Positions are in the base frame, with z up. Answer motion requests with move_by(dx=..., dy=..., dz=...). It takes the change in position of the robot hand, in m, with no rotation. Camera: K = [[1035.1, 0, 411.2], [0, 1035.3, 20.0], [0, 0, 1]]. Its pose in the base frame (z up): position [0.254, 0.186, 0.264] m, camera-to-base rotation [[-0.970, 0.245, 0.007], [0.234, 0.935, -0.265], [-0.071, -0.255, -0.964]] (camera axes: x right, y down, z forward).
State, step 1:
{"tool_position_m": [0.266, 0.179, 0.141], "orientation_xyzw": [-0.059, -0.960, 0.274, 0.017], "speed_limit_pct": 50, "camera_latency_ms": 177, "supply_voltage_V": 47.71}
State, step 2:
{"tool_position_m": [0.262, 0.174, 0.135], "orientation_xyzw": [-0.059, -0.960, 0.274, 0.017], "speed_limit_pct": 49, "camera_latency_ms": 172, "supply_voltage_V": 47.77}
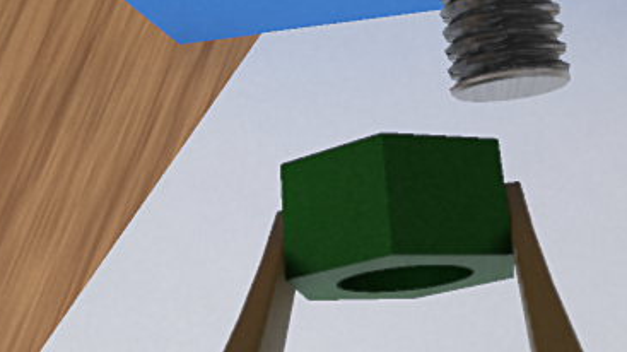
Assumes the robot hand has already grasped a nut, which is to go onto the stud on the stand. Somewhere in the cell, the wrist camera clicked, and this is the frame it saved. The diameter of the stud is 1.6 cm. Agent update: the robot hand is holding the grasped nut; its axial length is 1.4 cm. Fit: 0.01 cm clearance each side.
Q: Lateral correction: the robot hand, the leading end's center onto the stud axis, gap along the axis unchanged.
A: move_by(dx=-0.015, dy=0.002, dz=-0.004)

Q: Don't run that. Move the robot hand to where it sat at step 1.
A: move_by(dx=0.004, dy=0.005, dz=0.006)
